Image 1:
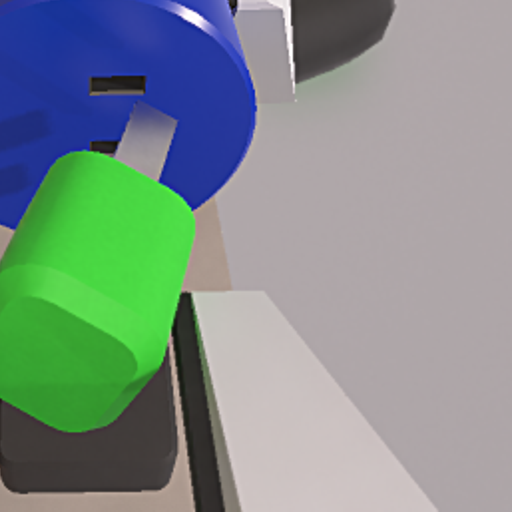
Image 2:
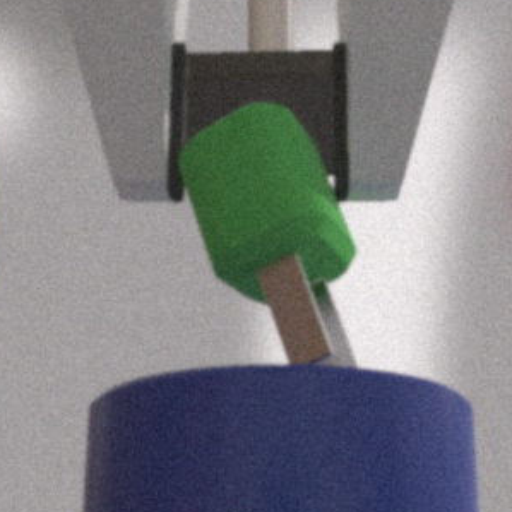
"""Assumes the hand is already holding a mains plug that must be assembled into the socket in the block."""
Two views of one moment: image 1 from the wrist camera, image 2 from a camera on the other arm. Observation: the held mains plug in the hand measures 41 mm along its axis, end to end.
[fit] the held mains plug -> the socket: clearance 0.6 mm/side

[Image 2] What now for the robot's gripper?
Tilt the mains plug's tail end 18 degrees right and 4 degrees closer to the camera, pivoting on its tip. Turn it 23 degrees counterclockwise, as seen from its tail end. Move the mains plug 2 mm left and 1 mm closer to the camera. Then guide it straight in.
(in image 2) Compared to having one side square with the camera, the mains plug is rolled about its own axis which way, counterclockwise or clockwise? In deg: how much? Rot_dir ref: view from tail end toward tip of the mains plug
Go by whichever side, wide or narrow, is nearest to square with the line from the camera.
clockwise, 14 degrees
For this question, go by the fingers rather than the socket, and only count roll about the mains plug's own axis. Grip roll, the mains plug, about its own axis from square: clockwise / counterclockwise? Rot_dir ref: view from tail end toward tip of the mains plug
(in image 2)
clockwise
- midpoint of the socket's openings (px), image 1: [116, 118]
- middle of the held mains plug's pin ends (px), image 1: [137, 141]
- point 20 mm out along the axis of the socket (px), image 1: [126, 217]
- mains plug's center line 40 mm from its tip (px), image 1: [52, 362]
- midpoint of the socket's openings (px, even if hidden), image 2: [312, 415]
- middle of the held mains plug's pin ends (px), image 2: [328, 373]
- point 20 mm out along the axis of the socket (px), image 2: [310, 283]
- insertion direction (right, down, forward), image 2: [0.00, 0.97, -0.22]
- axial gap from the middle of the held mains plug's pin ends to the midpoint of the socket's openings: 7 mm
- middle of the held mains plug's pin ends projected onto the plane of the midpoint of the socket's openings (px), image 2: [329, 417]
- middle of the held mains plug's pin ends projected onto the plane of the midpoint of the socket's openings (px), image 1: [133, 112]
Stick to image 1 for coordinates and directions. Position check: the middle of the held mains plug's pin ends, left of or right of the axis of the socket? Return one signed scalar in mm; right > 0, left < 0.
+3
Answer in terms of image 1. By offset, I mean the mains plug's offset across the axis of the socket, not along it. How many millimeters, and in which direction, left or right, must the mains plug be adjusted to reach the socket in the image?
3 mm, left
